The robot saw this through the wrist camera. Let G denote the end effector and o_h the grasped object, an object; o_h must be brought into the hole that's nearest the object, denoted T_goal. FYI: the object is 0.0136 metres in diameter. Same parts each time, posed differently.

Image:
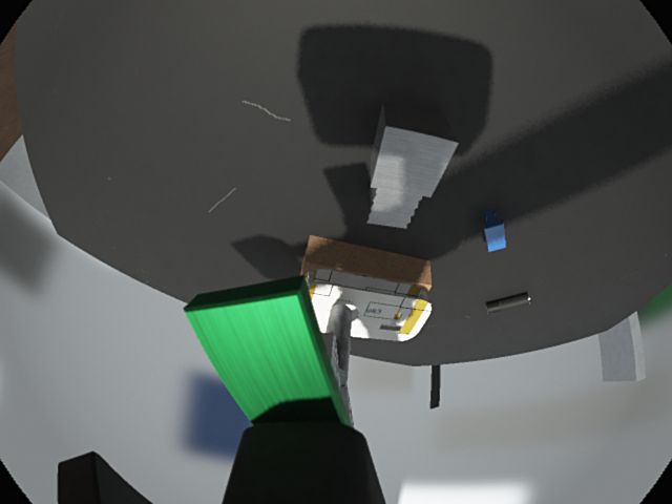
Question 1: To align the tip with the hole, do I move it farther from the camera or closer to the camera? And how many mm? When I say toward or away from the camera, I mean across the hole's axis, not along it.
6.4 mm farther
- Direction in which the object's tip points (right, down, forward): [0.09, -0.31, 0.94]

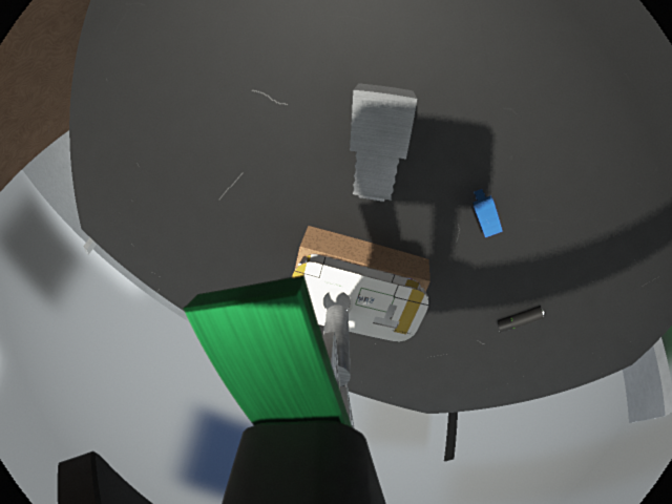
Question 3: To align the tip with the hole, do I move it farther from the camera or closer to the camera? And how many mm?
5.4 mm closer
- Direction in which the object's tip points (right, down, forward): [0.03, -0.29, 0.96]

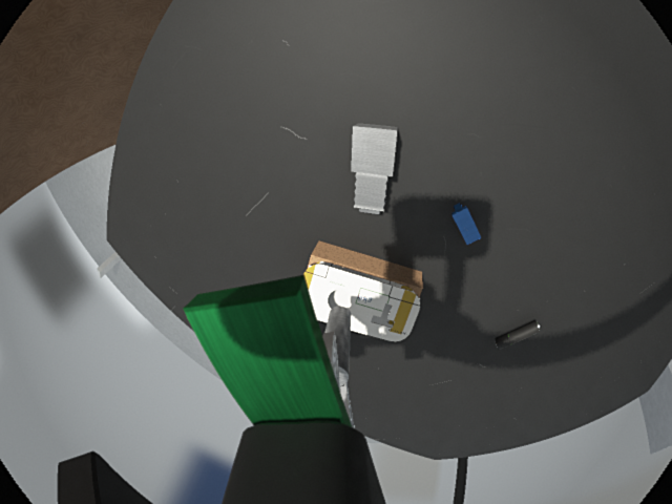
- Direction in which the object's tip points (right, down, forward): [0.08, -0.28, 0.96]

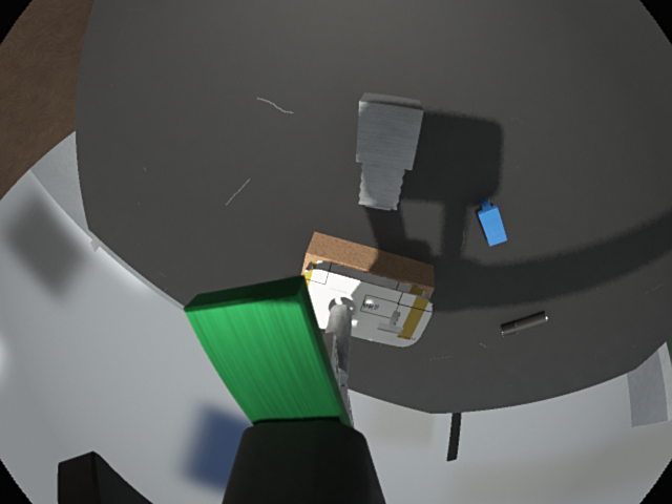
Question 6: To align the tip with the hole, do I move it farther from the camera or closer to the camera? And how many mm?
0.0 mm
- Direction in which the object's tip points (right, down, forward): [0.09, -0.31, 0.94]

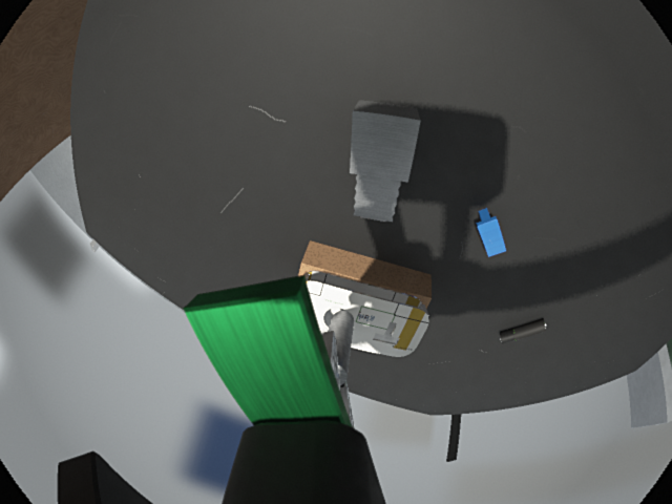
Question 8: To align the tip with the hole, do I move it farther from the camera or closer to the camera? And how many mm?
0.9 mm farther
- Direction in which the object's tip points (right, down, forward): [0.12, -0.20, 0.97]

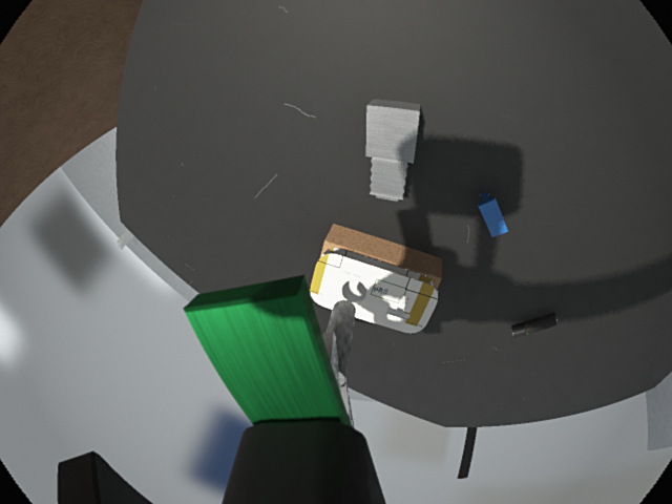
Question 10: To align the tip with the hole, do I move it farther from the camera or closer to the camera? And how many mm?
1.5 mm closer
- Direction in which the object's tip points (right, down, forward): [0.15, -0.39, 0.91]
